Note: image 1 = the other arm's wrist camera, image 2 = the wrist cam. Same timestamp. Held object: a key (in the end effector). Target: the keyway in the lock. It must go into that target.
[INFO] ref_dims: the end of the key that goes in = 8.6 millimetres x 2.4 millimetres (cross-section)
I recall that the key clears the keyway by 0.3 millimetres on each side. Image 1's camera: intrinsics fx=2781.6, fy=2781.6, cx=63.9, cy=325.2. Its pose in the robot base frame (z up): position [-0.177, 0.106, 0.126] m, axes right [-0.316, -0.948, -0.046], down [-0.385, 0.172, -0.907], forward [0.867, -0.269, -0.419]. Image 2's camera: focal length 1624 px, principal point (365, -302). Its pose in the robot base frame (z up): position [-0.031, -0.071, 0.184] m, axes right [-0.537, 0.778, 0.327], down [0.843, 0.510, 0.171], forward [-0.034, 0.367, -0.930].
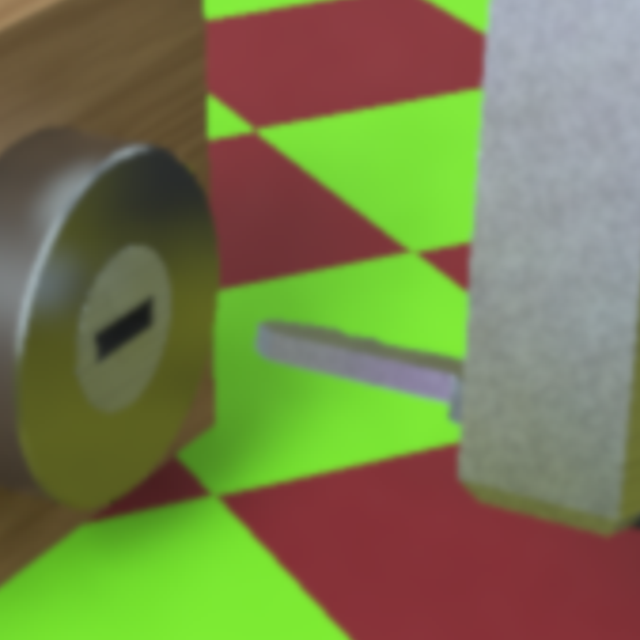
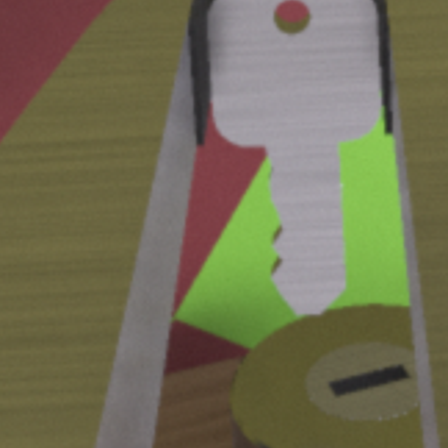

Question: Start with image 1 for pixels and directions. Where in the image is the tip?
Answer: (264, 334)
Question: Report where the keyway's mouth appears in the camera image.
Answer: (124, 329)
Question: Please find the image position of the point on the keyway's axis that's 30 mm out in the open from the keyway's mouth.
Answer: (438, 405)
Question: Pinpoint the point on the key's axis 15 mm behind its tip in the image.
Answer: (420, 371)
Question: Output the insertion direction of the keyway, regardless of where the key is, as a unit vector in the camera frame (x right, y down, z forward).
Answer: [-0.83, -0.20, 0.53]
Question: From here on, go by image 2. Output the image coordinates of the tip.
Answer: (308, 308)
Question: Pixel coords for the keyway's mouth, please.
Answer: (369, 380)
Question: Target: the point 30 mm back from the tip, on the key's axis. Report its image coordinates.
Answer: (294, 56)
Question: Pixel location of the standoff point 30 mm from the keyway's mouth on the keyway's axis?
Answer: (357, 135)
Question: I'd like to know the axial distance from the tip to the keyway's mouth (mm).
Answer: 10.0 mm
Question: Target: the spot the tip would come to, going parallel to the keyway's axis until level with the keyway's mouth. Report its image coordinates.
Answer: (313, 389)
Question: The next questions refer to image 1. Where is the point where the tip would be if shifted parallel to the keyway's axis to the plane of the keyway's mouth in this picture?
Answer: (165, 311)
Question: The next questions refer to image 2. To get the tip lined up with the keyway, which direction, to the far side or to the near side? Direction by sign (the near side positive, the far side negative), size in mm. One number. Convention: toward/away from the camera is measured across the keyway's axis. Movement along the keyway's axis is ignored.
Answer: -1.0
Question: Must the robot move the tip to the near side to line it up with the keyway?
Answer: No
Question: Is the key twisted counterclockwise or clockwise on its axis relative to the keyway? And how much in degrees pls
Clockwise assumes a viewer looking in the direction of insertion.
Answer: Clockwise, 17.4 degrees
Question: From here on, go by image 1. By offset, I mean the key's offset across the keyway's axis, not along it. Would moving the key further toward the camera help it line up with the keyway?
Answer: Yes
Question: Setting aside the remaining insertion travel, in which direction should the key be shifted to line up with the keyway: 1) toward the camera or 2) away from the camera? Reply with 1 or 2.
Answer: 1
